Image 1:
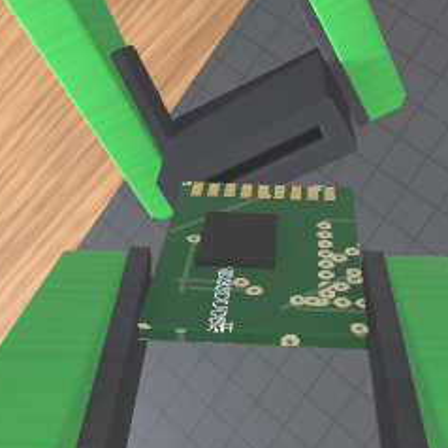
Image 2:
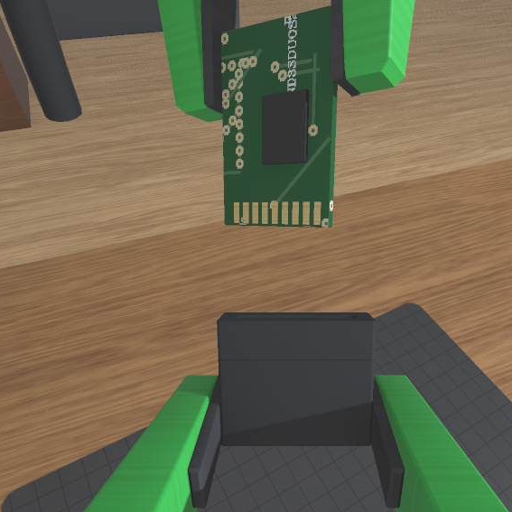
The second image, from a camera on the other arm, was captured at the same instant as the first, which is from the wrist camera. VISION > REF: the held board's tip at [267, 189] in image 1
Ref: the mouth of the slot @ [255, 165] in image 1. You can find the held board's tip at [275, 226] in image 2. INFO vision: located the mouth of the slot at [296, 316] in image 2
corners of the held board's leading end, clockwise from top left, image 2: [224, 225], [229, 225], [332, 227], [328, 227]
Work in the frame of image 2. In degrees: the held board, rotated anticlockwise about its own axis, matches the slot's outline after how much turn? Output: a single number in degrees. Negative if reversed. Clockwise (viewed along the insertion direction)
29
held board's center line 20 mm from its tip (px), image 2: [276, 99]
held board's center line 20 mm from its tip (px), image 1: [258, 273]
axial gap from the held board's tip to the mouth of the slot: 16 mm
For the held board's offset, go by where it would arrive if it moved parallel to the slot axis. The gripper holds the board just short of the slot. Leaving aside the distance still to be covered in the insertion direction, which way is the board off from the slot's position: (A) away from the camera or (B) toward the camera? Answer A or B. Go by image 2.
B
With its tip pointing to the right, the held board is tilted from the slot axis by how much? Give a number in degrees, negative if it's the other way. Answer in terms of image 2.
-1
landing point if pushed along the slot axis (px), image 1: [268, 137]
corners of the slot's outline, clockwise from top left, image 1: [188, 191], [318, 128], [324, 139], [194, 201]
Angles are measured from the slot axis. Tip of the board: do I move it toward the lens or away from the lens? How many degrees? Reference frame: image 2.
Toward the lens, 2°
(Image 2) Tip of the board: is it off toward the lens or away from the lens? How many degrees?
Away from the lens, 2°
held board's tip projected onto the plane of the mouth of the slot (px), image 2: [276, 319]
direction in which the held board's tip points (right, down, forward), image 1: [0.05, -0.37, 0.93]
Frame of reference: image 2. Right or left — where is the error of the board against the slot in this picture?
Left
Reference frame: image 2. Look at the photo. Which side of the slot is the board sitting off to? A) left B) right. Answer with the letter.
A
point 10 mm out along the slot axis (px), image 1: [254, 197]
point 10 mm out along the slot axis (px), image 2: [296, 262]
